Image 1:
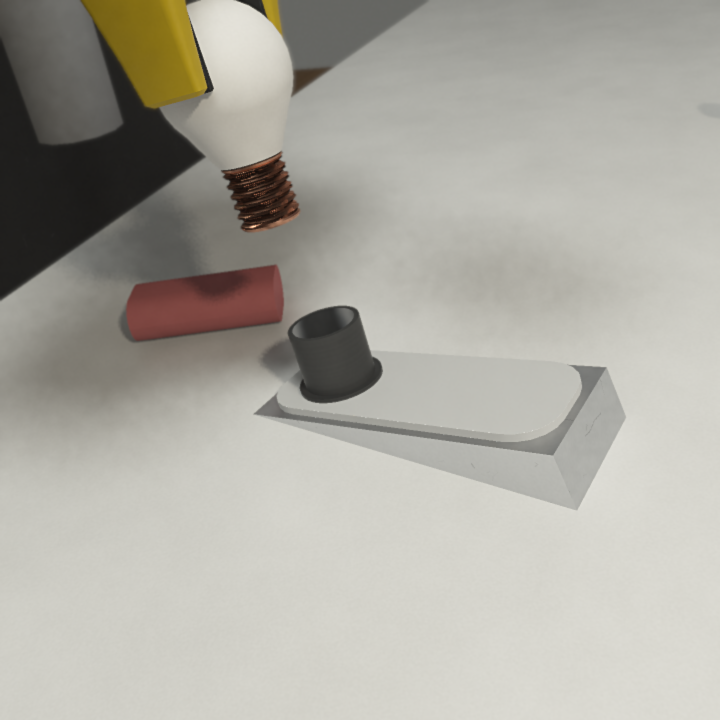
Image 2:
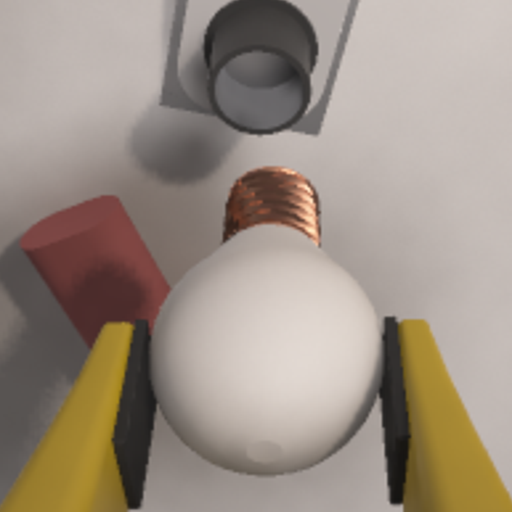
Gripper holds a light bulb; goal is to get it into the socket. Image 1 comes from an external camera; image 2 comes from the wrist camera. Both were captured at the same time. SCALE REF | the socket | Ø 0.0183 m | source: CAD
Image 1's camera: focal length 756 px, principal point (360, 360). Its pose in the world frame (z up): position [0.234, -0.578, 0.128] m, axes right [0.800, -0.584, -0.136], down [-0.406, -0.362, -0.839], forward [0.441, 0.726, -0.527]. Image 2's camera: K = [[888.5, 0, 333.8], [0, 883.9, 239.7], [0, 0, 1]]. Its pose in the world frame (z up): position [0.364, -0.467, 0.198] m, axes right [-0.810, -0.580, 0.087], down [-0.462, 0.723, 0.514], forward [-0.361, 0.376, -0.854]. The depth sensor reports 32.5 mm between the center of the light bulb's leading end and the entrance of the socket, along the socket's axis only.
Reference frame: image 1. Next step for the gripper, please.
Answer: Shift the light bulb 4.7 mm to the right and 0.6 mm further from the camera. Then slide it straight in.
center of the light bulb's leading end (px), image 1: (271, 221)
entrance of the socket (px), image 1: (323, 322)
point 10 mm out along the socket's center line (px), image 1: (312, 291)
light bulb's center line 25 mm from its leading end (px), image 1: (240, 127)
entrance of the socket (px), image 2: (259, 91)
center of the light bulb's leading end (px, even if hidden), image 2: (273, 201)
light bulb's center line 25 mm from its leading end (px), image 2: (269, 297)
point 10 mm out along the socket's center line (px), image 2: (258, 117)
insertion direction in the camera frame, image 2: [-0.05, -0.64, 0.77]
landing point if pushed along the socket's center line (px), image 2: (273, 107)
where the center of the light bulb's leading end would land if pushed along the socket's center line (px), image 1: (307, 328)
